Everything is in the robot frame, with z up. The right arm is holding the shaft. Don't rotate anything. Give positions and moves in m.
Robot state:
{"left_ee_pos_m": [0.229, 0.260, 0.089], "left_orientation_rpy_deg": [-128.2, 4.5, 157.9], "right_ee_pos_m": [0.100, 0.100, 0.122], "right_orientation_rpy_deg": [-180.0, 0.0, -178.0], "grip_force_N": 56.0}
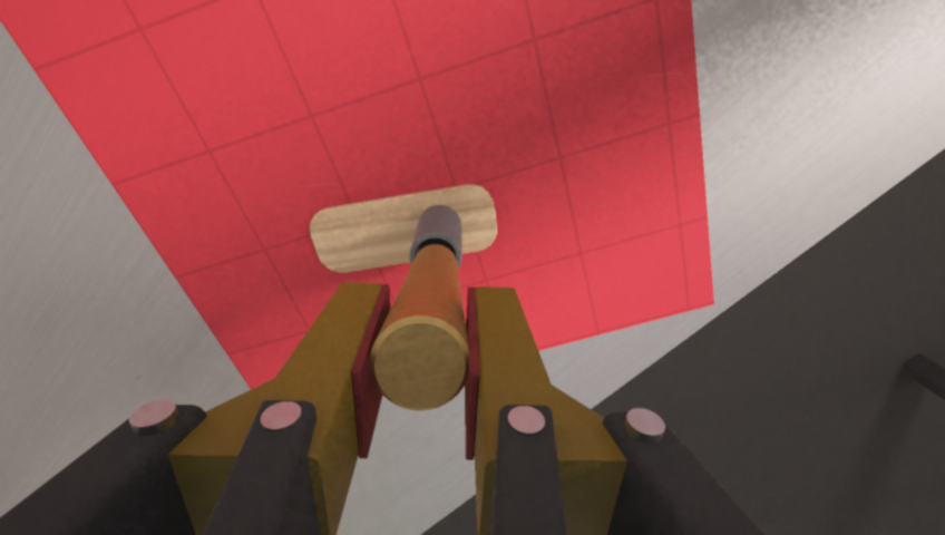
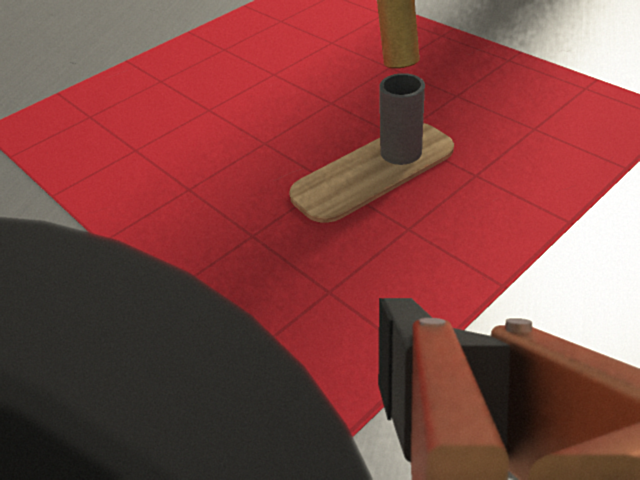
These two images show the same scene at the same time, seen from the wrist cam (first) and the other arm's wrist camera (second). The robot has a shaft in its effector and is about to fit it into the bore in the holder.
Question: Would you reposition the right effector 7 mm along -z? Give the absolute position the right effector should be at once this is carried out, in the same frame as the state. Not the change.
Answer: [0.100, 0.100, 0.115]
